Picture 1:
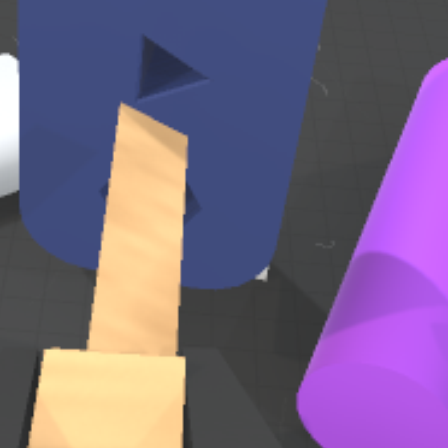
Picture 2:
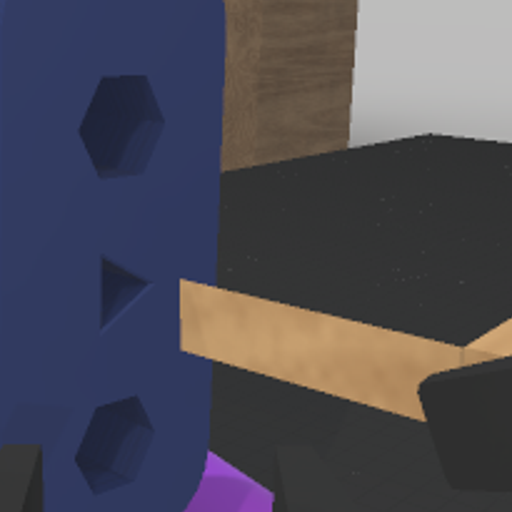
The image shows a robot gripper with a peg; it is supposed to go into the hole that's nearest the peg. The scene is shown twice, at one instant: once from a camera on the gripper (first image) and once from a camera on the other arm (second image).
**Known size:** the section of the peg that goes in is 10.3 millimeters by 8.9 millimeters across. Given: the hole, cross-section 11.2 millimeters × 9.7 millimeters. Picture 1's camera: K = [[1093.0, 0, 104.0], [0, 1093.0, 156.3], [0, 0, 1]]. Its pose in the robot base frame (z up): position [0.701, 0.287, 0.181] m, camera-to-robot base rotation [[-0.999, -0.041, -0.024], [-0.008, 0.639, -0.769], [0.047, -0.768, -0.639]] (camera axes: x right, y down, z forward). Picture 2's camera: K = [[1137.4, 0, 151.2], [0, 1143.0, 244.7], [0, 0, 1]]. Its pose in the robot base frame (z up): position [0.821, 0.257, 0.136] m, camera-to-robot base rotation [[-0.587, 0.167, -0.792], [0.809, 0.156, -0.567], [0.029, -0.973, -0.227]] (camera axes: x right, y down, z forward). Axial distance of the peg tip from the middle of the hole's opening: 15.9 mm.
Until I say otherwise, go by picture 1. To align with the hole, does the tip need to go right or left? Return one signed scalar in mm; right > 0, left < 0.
0.3

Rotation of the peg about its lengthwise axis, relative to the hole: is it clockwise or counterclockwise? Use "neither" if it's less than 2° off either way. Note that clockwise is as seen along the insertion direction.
counterclockwise

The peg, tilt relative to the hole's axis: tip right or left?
left

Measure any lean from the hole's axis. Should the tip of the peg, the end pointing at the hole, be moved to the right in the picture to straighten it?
Yes
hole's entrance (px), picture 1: (162, 73)
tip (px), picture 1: (142, 134)
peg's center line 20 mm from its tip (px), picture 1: (132, 238)
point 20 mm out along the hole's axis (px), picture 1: (137, 159)
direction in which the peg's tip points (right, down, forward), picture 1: [0.09, -0.63, 0.77]
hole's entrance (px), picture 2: (119, 291)
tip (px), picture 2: (193, 309)
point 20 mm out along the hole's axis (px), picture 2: (215, 322)
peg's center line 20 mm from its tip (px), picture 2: (315, 341)
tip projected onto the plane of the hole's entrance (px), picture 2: (119, 285)
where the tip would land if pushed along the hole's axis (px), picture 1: (162, 68)

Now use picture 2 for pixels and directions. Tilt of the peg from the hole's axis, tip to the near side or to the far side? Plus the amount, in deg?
6° to the near side

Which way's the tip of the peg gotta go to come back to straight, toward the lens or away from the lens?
Away
